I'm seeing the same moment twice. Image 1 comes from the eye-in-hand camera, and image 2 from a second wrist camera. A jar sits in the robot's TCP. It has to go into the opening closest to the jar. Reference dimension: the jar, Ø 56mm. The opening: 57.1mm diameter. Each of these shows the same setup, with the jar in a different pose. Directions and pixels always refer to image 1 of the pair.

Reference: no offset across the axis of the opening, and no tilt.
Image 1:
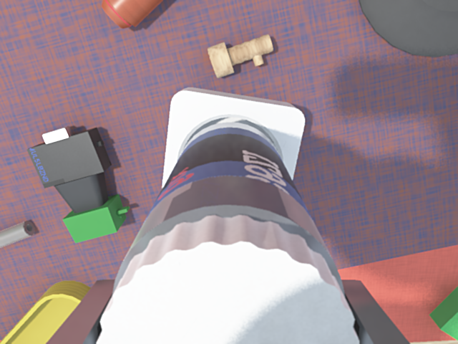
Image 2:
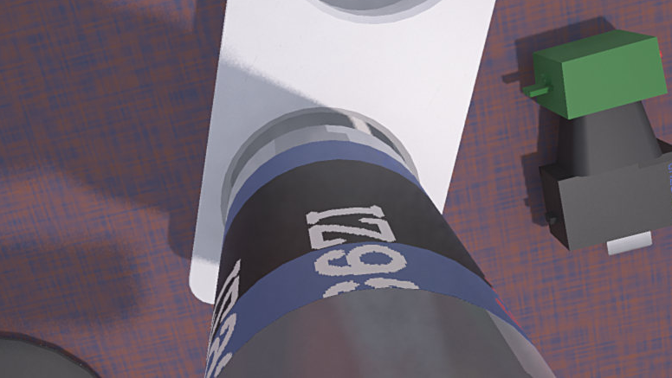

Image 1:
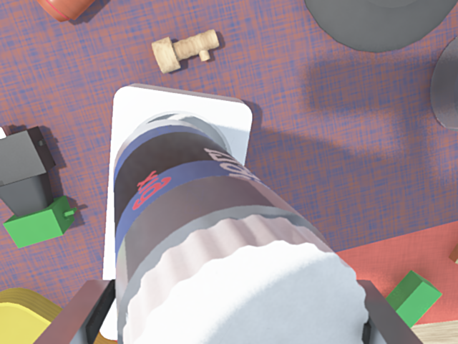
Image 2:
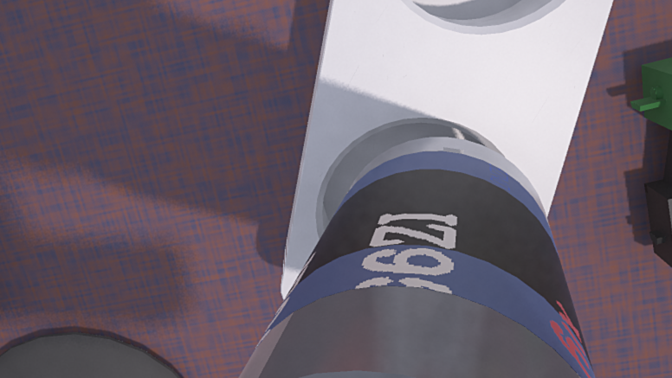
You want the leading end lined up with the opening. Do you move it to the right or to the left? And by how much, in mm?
Right, 5 mm
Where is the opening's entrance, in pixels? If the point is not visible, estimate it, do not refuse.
(178, 165)
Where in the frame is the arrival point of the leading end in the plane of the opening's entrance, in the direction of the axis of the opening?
(169, 165)
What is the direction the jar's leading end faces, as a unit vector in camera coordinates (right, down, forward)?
[-0.31, -0.30, 0.90]

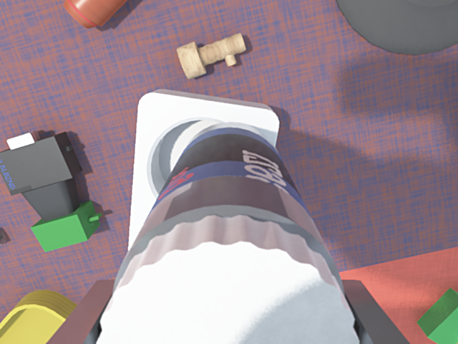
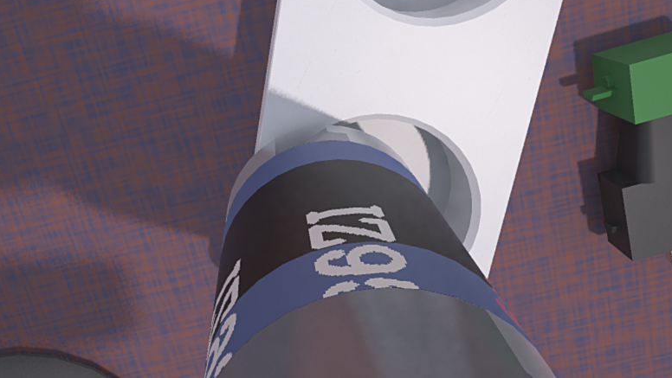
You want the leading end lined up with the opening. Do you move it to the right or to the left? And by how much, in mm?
Left, 15 mm
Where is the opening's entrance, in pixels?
(202, 172)
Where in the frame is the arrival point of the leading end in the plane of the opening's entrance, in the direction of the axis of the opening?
(230, 172)
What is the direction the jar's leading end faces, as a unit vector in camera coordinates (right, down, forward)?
[0.00, -0.29, 0.96]
